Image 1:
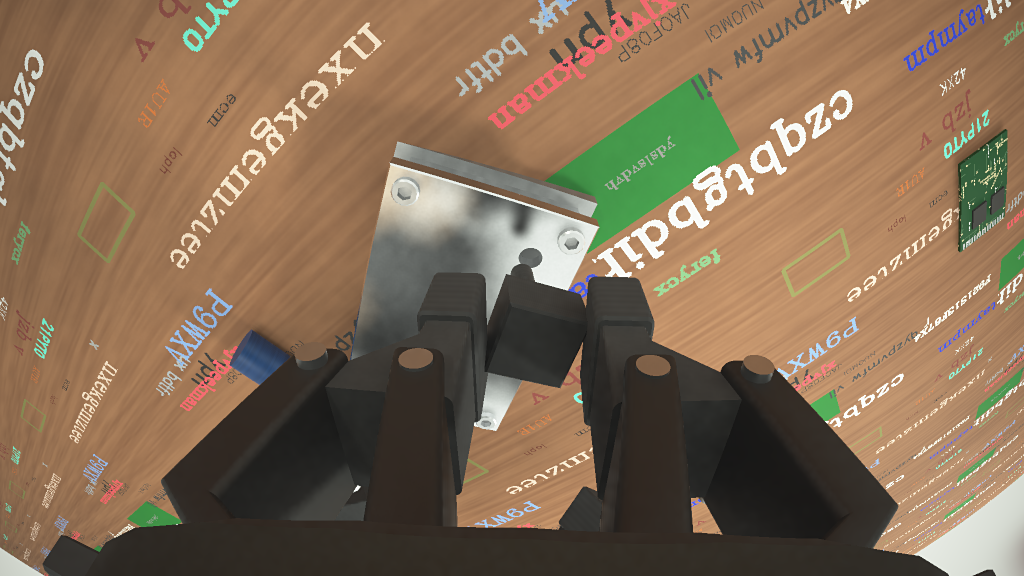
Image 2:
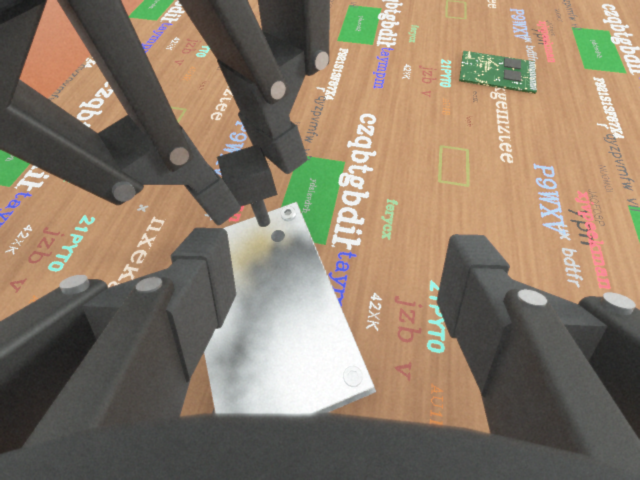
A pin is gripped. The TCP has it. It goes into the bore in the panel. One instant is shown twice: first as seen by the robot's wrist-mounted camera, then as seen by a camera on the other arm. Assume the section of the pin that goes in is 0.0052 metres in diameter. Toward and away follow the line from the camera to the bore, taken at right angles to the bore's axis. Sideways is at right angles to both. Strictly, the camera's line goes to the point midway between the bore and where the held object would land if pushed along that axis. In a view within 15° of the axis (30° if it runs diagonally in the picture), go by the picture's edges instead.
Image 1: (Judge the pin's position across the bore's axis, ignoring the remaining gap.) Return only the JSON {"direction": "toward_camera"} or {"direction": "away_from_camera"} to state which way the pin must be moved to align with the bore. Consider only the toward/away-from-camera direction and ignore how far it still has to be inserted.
{"direction": "away_from_camera"}
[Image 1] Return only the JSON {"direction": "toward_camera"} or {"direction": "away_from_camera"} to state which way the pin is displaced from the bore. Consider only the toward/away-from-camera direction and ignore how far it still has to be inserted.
{"direction": "toward_camera"}
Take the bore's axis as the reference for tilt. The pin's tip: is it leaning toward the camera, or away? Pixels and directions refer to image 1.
away
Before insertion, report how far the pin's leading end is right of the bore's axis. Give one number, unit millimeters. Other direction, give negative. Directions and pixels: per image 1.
-2.3
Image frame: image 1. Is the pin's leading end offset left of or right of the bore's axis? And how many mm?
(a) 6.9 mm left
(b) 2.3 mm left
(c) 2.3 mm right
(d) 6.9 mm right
b
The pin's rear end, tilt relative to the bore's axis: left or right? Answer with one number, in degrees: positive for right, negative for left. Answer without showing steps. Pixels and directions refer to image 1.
5
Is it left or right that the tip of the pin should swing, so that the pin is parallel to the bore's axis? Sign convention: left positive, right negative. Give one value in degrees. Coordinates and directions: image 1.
-5
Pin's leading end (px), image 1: (521,273)
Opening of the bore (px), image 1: (530,258)
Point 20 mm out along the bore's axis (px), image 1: (533,305)
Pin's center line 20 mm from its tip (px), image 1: (530,318)
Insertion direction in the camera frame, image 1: [0.00, -0.57, 0.82]
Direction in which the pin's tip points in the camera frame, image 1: [-0.07, -0.47, 0.88]
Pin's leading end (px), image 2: (264,222)
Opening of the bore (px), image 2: (277,235)
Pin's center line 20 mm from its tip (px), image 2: (251,186)
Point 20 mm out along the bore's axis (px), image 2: (267,210)
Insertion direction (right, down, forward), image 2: [0.08, 0.48, 0.87]
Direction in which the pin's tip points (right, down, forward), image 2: [0.10, 0.60, 0.80]
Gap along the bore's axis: 11.0 mm
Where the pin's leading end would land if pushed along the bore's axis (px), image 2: (270,235)
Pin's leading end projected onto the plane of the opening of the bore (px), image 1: (521,249)
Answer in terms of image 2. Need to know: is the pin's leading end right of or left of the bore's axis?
Left
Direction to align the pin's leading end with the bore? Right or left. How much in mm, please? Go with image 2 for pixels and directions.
3.0 mm right
